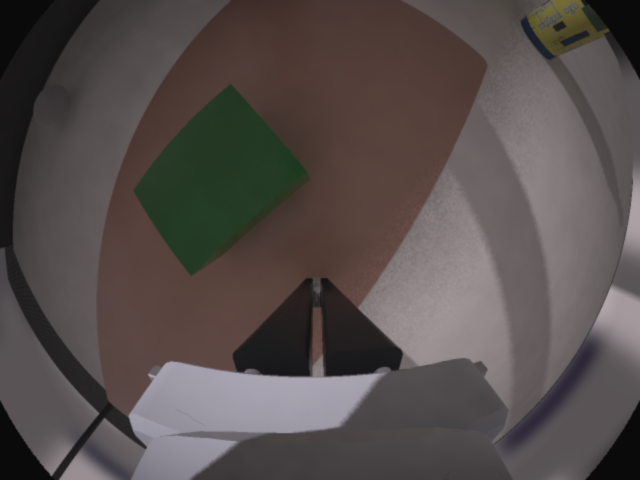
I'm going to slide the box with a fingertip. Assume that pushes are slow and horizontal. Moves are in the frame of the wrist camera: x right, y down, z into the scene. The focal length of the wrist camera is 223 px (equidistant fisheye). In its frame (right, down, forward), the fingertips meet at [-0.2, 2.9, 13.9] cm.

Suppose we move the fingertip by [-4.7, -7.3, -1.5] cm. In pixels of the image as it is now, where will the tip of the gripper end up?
[238, 167]

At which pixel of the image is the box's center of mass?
[220, 181]

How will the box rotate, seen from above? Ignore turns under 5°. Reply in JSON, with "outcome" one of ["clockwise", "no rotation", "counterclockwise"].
{"outcome": "counterclockwise"}
